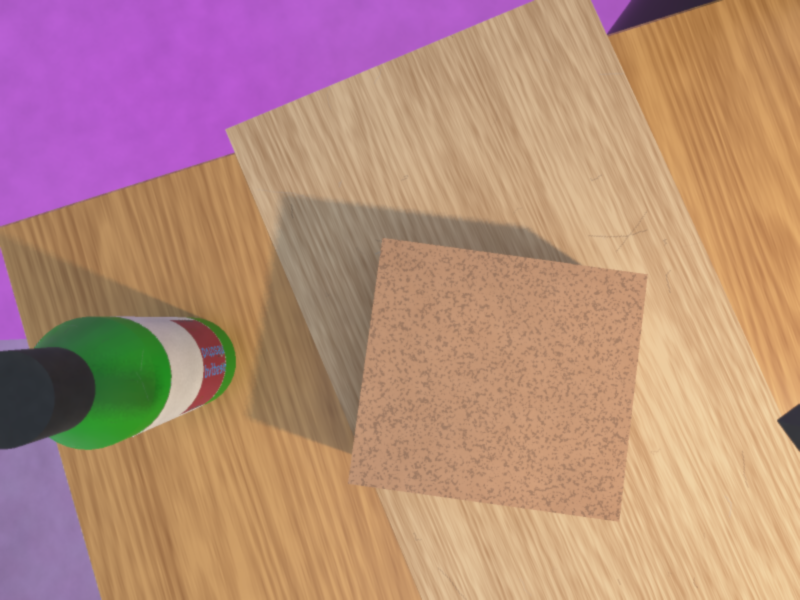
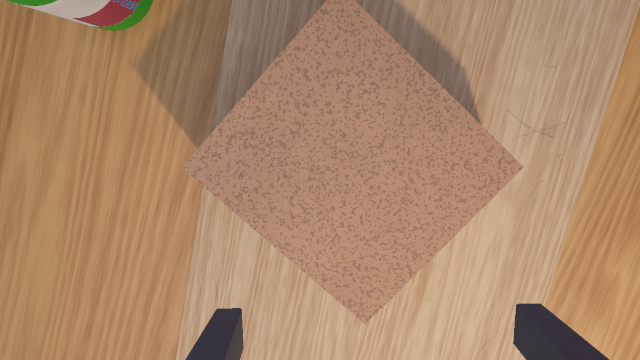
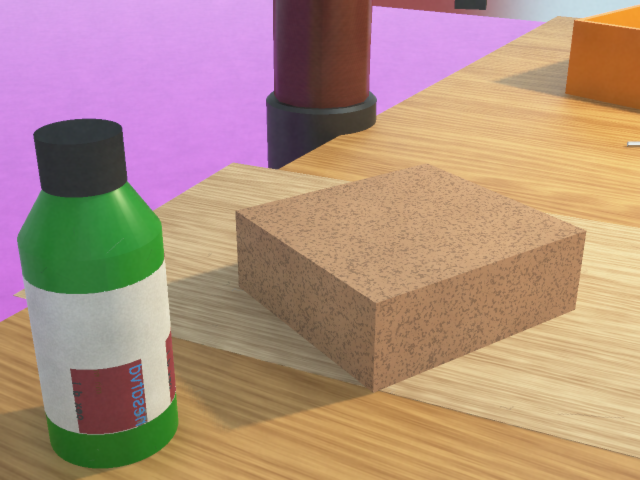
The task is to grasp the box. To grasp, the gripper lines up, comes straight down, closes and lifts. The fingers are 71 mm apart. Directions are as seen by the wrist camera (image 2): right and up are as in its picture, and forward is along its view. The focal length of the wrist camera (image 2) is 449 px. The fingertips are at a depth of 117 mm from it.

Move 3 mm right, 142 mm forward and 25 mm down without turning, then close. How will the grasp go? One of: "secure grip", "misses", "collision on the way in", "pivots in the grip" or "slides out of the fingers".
slides out of the fingers

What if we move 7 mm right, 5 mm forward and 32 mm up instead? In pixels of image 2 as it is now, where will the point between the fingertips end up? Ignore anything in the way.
(401, 204)

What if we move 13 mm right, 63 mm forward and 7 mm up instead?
(389, 257)

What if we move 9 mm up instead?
(378, 293)

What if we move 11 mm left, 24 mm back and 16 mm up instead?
(343, 284)
